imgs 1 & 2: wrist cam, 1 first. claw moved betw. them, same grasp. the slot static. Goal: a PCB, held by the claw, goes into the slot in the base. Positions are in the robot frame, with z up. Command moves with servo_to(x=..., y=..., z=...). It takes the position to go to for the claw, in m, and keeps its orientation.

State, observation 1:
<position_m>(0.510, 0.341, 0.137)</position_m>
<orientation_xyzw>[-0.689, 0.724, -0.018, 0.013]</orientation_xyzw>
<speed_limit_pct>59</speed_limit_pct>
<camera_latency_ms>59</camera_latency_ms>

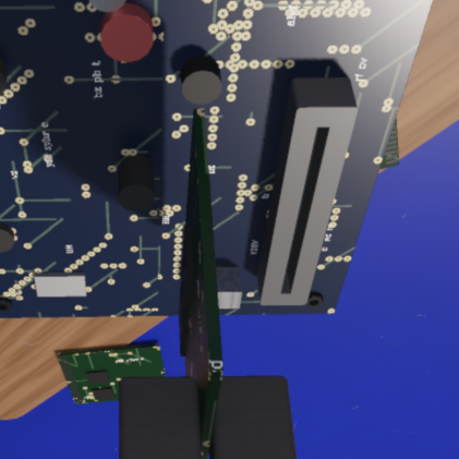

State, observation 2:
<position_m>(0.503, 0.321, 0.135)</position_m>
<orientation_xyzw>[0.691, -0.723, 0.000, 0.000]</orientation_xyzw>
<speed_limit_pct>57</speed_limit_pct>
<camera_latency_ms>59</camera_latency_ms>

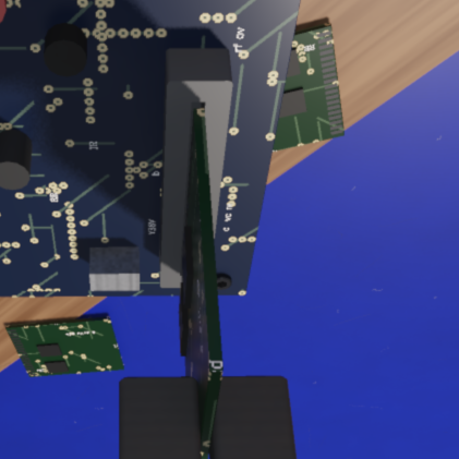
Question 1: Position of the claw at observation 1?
(0.510, 0.341, 0.137)
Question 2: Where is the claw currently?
(0.503, 0.321, 0.135)
